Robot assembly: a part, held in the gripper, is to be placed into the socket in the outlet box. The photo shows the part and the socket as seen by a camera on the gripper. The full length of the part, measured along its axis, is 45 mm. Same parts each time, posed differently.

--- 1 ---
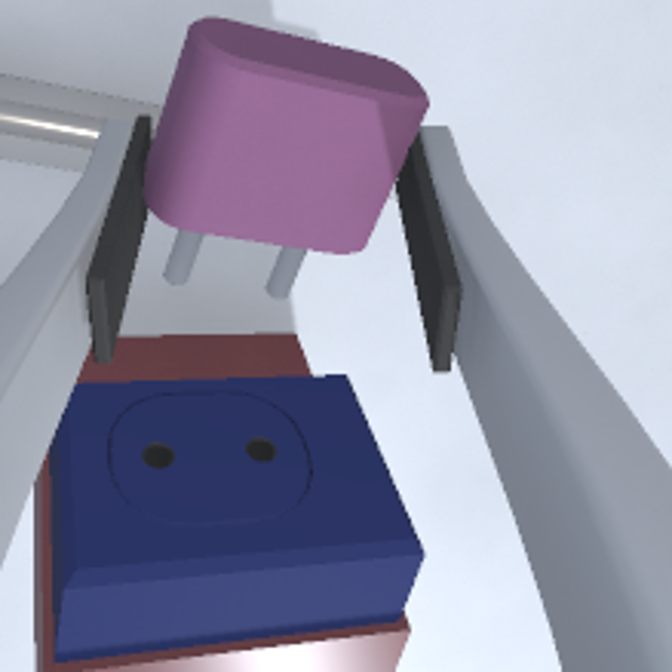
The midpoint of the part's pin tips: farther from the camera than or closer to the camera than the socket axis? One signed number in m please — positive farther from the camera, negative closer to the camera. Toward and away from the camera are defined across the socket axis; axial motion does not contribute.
+0.009
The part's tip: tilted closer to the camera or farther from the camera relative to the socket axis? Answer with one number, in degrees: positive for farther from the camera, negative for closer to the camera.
-2.4
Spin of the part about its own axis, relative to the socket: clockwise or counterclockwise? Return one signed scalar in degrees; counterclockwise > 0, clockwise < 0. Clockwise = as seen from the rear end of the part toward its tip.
-1.1

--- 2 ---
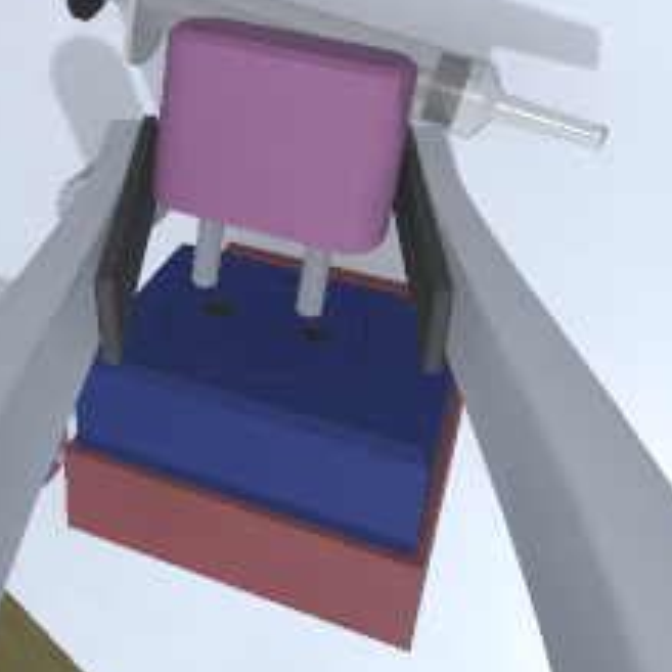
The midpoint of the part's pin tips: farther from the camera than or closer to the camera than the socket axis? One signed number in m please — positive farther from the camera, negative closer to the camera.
-0.006
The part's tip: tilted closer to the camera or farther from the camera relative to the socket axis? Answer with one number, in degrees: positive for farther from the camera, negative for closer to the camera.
-6.8
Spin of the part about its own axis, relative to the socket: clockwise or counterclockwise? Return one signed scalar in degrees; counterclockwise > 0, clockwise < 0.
+2.0

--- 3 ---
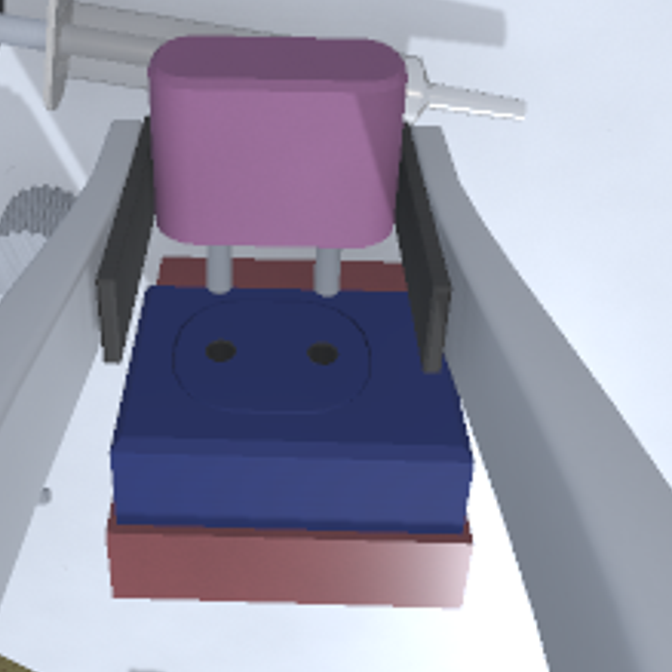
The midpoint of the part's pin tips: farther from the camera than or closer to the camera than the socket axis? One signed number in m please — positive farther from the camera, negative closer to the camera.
0.000
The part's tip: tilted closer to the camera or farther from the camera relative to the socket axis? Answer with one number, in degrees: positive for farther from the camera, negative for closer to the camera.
0.0
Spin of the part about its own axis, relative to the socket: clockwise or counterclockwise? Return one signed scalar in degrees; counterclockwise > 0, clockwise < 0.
0.0

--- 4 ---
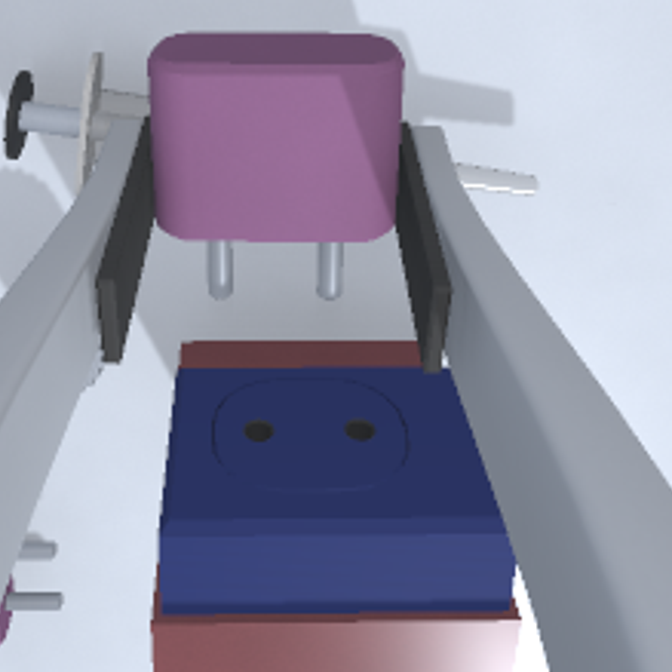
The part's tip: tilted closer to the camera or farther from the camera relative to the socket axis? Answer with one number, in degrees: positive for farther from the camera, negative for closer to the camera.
+0.1
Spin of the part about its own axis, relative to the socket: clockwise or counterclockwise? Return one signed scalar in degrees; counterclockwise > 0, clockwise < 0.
-2.5

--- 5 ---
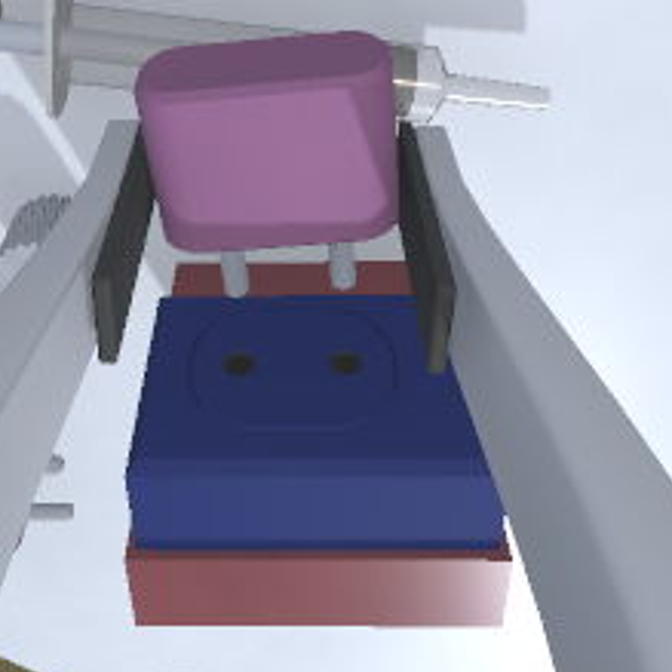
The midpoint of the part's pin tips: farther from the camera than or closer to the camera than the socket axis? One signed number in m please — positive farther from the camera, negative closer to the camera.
+0.007
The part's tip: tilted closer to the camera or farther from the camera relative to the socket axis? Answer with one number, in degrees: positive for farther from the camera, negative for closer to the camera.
+0.9
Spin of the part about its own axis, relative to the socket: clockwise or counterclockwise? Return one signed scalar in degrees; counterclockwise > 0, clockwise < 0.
0.0

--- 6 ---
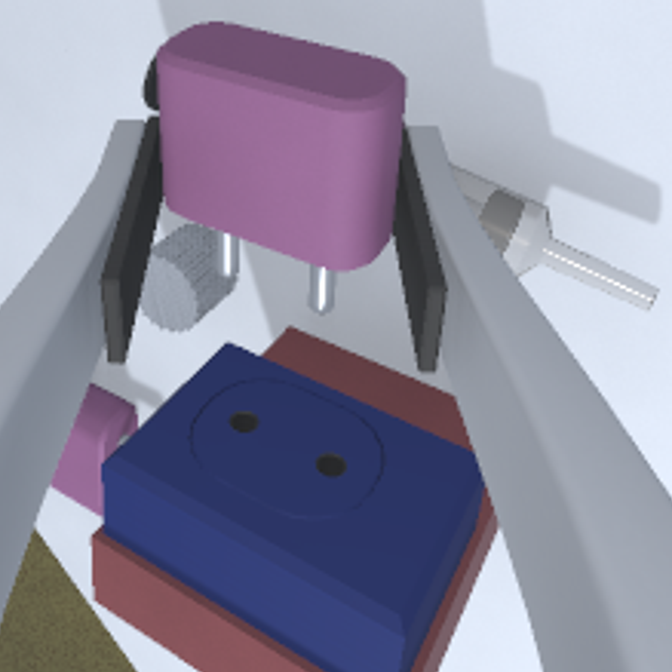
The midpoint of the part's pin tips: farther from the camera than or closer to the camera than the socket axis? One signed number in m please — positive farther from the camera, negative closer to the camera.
+0.003
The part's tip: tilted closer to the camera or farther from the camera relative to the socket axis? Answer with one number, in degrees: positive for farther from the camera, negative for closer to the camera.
+4.1
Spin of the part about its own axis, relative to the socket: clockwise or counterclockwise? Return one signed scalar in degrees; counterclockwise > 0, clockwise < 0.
+1.3

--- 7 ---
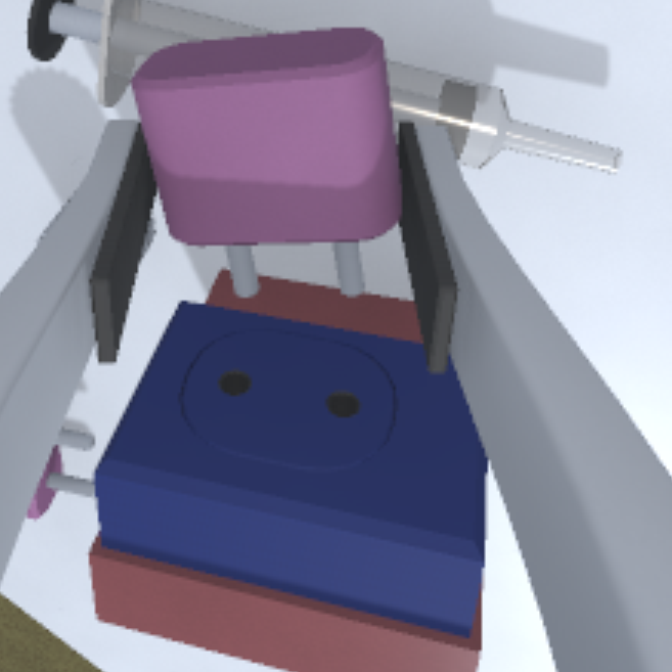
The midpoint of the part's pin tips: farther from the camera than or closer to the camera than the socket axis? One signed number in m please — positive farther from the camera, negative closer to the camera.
+0.011
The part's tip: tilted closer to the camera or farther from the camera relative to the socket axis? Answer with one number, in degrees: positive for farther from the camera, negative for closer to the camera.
-3.4
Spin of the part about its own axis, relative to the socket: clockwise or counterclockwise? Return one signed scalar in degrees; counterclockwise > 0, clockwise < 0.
+2.3

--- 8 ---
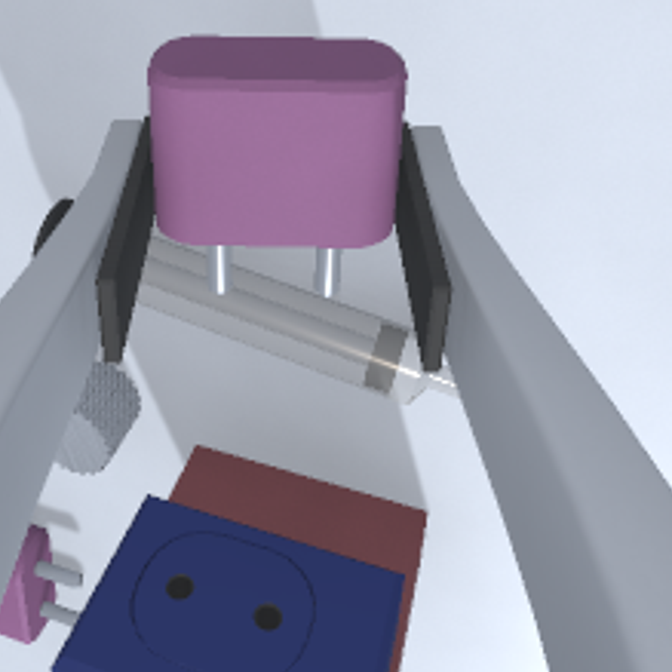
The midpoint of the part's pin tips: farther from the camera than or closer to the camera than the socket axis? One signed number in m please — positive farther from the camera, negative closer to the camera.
+0.010
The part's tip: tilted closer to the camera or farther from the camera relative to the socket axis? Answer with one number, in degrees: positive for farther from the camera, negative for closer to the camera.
+2.9
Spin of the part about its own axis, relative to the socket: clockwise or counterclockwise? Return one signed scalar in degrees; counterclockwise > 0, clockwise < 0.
+17.3
